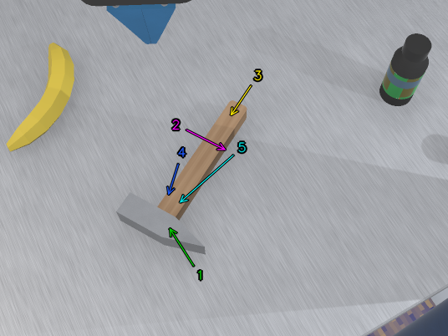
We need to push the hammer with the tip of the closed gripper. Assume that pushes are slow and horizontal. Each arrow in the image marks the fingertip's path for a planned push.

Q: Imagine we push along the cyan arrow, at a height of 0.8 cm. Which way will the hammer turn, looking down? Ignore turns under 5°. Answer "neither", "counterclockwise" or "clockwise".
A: counterclockwise
